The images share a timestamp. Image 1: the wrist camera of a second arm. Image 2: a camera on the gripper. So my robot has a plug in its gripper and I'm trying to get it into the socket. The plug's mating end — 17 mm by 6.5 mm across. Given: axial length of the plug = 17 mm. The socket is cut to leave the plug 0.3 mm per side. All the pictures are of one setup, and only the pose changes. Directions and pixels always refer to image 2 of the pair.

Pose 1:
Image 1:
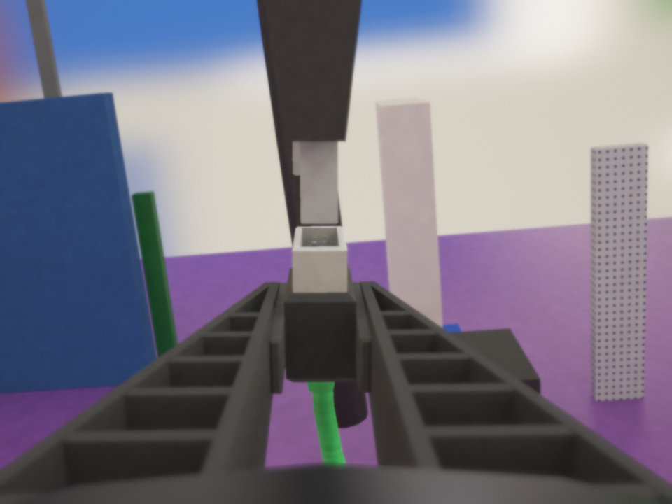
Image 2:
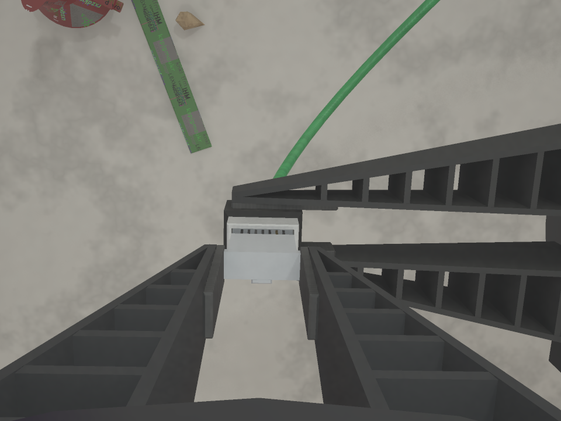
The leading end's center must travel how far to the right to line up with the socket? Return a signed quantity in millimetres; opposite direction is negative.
0

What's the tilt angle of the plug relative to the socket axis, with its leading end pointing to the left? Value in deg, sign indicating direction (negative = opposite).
0

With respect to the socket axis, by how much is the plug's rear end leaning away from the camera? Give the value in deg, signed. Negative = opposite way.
0

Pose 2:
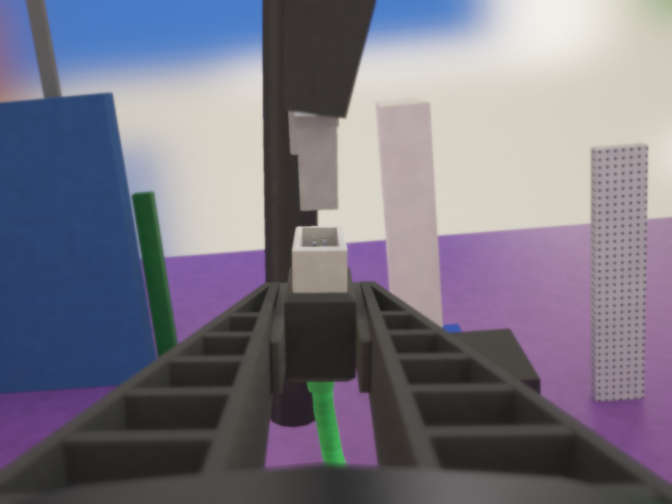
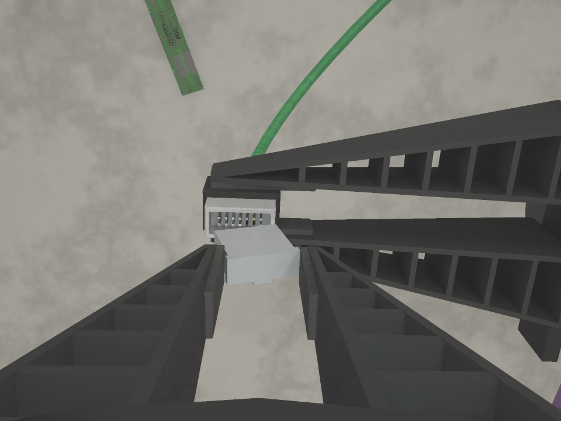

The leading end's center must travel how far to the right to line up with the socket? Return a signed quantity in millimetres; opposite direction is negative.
-2

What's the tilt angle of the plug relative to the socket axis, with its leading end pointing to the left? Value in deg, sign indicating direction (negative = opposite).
18

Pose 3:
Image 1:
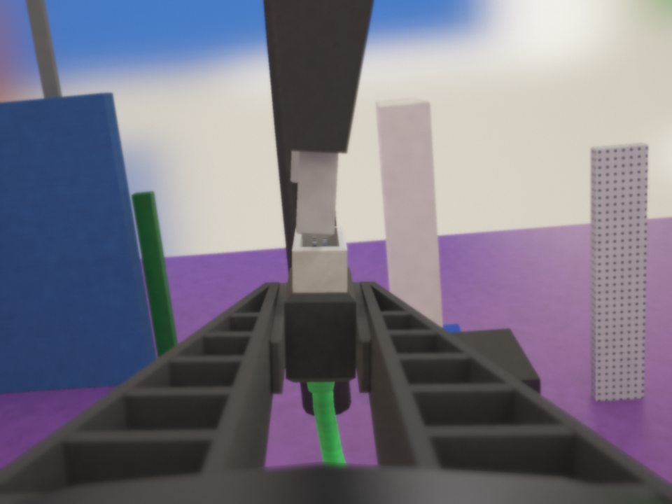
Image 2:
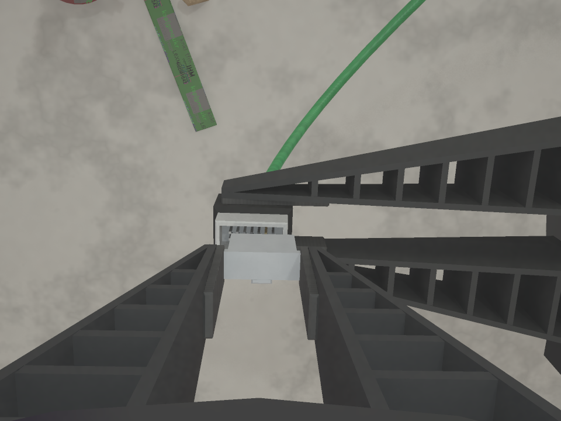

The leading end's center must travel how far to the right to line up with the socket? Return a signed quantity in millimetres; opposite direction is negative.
-3

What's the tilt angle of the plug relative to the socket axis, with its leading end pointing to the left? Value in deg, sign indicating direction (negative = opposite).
1

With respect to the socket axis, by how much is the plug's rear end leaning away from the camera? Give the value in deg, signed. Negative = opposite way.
-3

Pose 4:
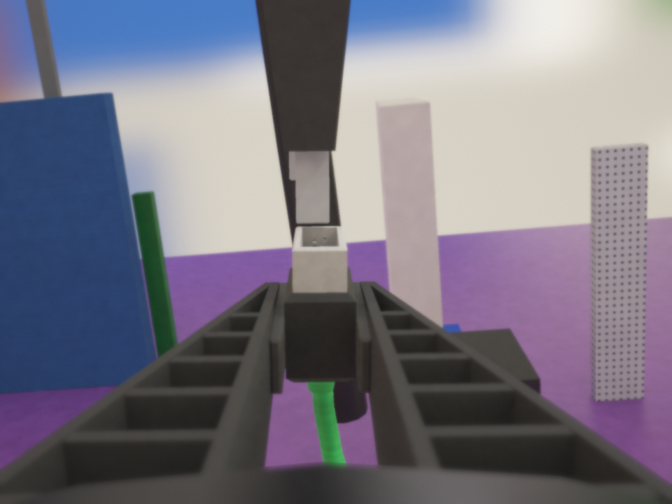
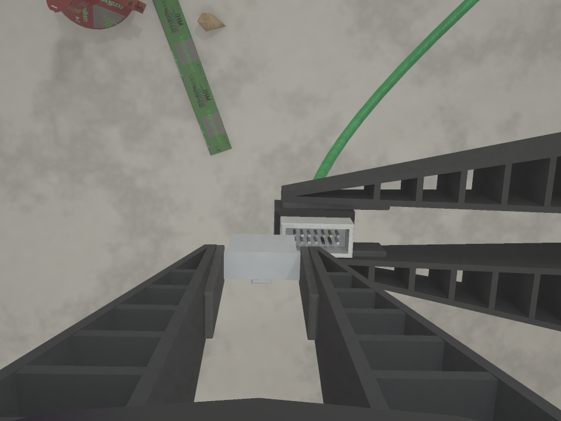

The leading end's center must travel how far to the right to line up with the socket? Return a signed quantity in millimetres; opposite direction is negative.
15

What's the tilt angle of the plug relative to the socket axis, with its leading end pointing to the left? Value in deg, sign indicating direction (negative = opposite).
0

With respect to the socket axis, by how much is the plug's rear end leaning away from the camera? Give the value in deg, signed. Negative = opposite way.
0

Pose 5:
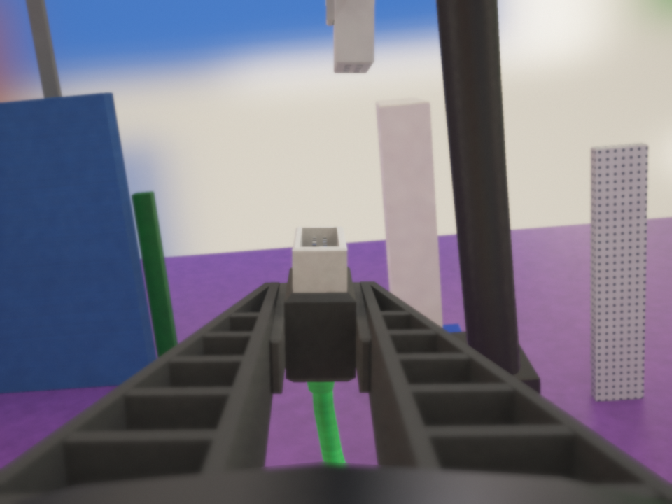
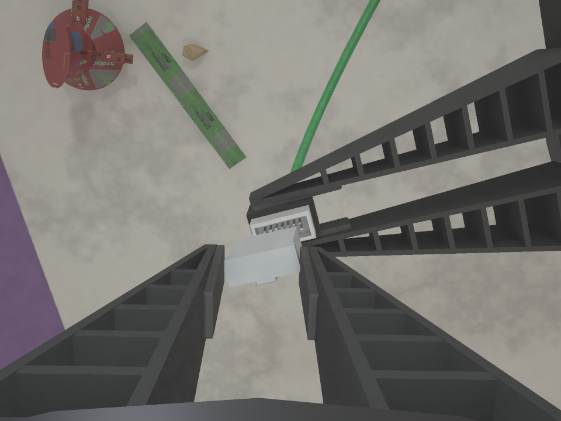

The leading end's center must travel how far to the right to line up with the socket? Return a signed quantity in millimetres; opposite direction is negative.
4

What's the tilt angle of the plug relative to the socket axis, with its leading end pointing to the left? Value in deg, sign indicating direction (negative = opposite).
-4

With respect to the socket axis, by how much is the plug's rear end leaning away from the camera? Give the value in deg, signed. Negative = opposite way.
1

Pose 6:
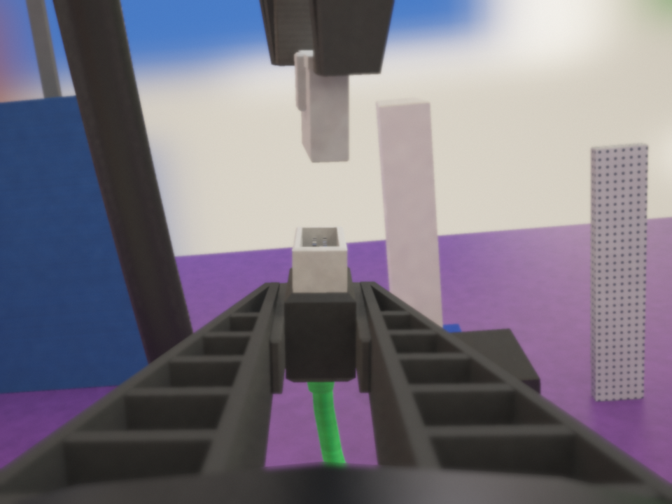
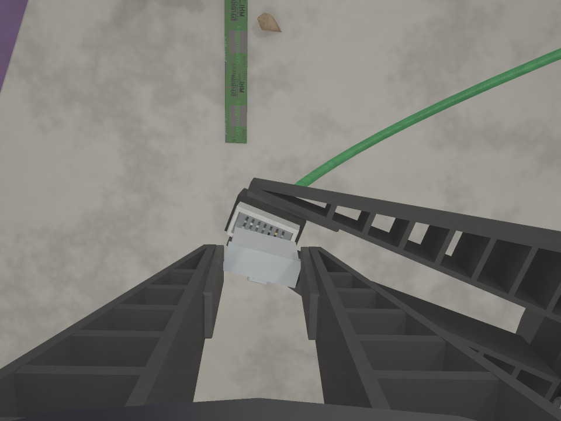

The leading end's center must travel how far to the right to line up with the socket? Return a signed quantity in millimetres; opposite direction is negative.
-2

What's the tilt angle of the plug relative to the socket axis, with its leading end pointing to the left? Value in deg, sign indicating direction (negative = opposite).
5

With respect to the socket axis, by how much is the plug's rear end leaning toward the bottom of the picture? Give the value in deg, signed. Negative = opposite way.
3
